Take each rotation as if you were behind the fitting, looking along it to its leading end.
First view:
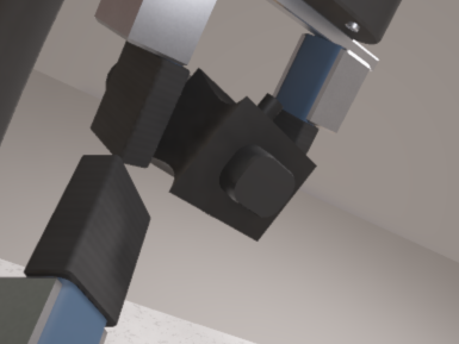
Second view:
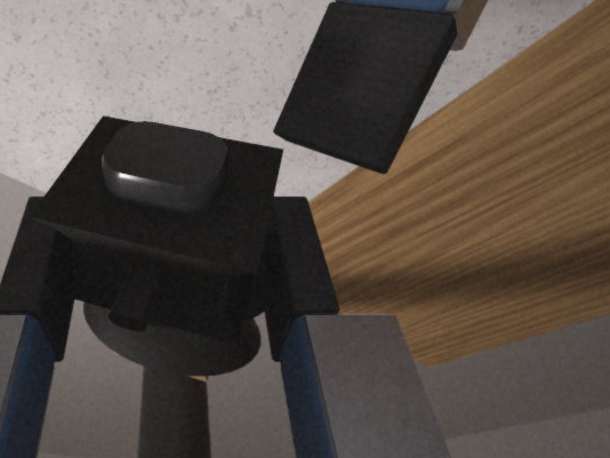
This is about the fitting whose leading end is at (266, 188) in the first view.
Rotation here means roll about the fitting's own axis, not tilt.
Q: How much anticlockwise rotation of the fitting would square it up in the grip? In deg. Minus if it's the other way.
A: -17
